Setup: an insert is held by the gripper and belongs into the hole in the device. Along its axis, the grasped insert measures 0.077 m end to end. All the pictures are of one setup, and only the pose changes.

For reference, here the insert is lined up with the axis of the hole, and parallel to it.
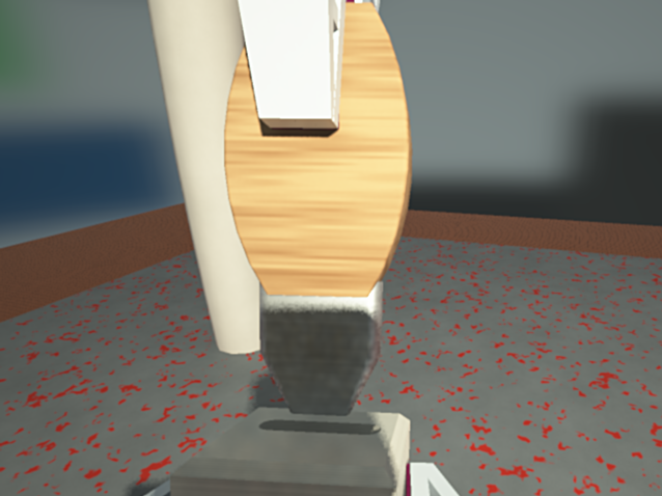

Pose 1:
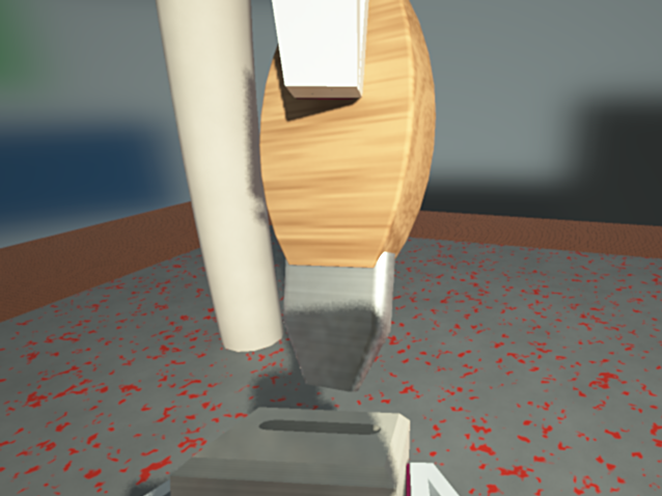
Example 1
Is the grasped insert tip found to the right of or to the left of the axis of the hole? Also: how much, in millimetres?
Right, 2 mm
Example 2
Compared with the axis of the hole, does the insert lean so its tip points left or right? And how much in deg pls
Left, 2°
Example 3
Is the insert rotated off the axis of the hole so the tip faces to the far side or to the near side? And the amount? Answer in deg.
Near side, 2°
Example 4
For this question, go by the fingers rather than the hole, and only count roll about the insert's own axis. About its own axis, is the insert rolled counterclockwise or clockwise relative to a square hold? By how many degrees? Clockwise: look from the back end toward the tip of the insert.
Clockwise, 22°
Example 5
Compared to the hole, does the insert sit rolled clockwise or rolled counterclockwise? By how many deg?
Clockwise, 22°
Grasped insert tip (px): (331, 386)

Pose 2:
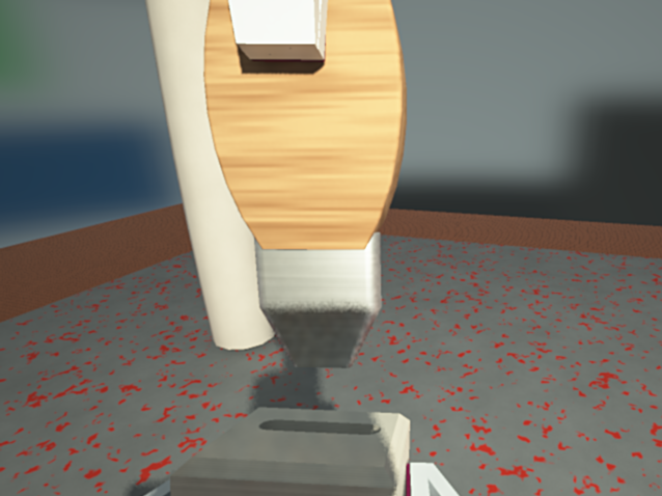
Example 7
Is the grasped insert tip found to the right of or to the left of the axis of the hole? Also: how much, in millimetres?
Right, 1 mm
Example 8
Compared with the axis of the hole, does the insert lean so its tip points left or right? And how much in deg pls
Right, 3°
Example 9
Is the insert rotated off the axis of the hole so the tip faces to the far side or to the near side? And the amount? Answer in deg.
Far side, 7°
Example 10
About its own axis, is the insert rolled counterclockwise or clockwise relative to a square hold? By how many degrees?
Clockwise, 1°
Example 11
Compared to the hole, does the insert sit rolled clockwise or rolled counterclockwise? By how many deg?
0°
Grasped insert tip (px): (323, 365)

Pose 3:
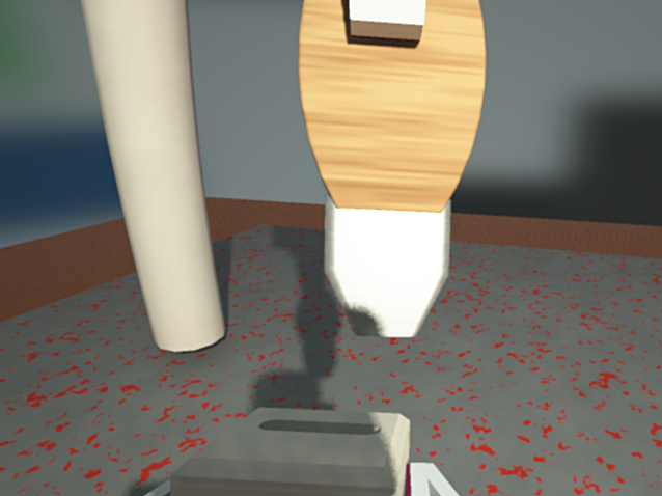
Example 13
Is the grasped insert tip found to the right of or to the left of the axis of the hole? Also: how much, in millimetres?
Right, 13 mm
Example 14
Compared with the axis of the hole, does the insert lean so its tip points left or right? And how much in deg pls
0°
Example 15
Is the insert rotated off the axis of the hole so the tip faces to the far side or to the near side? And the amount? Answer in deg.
Near side, 3°
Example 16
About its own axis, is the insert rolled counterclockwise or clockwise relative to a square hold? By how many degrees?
0°
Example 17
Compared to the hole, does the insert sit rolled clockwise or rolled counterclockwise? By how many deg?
Counterclockwise, 9°
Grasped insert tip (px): (385, 335)

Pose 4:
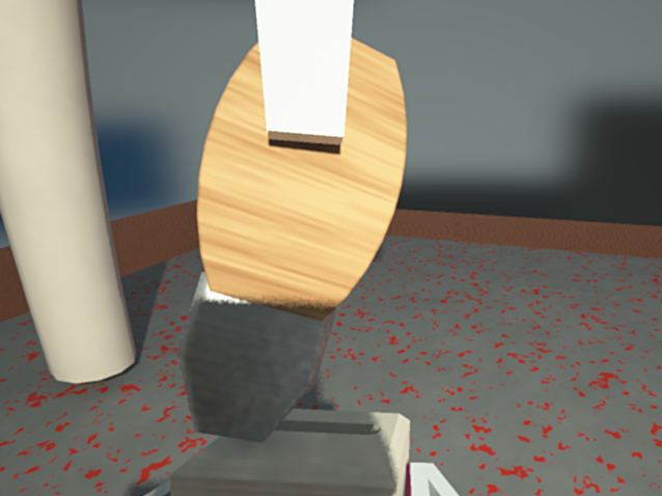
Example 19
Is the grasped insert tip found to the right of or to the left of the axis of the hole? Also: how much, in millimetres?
Left, 16 mm
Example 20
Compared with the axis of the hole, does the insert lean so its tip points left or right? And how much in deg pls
Left, 16°
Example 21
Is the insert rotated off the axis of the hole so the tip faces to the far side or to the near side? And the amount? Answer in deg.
Near side, 5°
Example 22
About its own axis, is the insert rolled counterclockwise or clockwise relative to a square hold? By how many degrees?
Counterclockwise, 4°
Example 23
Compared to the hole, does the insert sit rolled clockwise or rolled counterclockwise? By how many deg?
Counterclockwise, 24°
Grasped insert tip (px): (230, 435)

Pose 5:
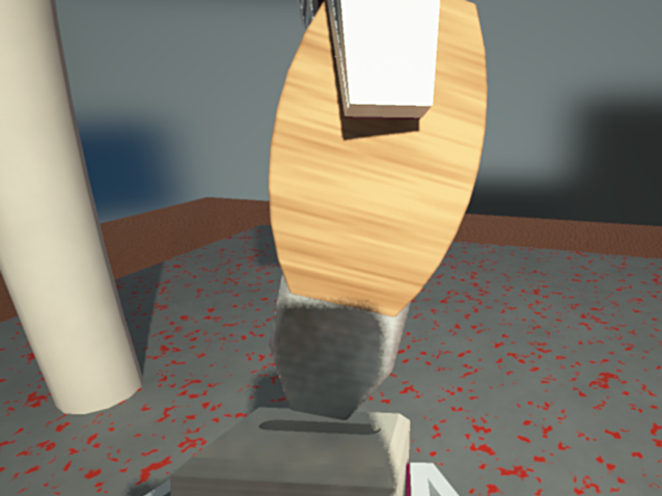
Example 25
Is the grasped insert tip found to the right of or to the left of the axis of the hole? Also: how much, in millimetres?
0 mm
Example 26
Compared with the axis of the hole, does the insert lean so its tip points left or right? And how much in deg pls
Left, 11°
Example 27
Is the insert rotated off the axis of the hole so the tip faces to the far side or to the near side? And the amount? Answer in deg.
Far side, 11°
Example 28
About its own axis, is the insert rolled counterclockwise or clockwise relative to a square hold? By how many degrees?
Clockwise, 10°
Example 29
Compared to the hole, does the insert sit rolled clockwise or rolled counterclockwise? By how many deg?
Counterclockwise, 9°
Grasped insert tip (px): (319, 412)

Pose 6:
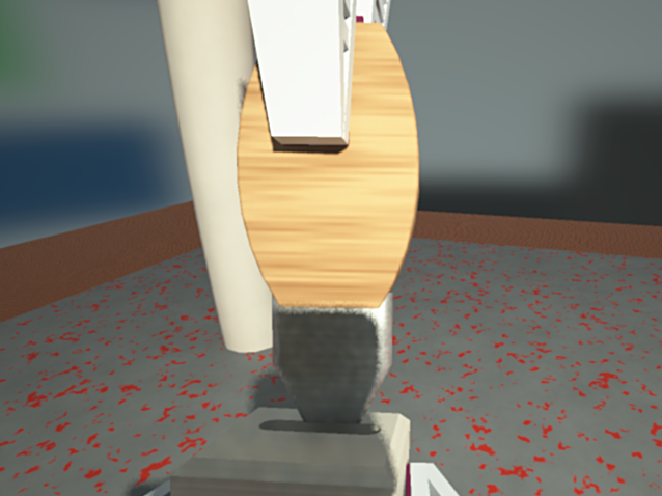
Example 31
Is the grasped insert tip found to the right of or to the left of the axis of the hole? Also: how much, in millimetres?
Right, 3 mm
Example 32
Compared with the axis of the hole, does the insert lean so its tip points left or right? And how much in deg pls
Right, 1°
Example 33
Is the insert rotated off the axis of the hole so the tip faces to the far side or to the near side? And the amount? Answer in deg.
0°
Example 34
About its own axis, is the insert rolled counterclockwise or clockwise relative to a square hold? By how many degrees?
Counterclockwise, 3°
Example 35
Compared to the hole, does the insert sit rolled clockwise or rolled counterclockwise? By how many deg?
Counterclockwise, 2°
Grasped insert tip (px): (332, 421)

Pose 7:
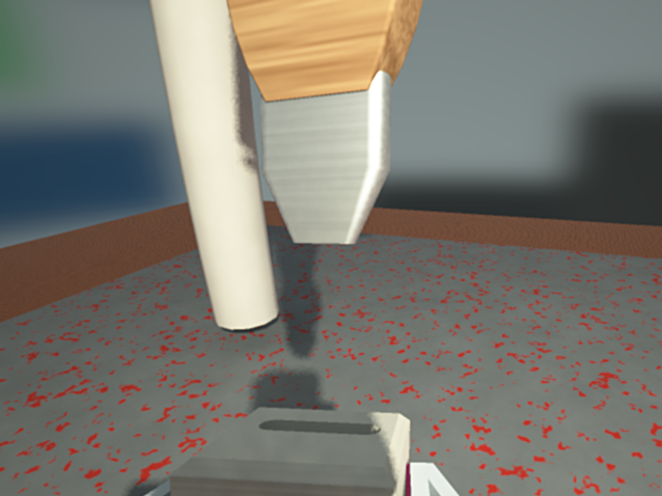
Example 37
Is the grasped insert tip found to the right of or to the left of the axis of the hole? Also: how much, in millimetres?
0 mm
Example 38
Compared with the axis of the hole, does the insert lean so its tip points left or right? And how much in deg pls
Right, 1°
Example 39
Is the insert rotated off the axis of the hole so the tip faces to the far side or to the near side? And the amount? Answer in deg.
Far side, 2°
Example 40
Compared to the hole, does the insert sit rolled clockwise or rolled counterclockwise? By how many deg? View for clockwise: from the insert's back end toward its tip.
Clockwise, 17°
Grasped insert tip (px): (323, 243)
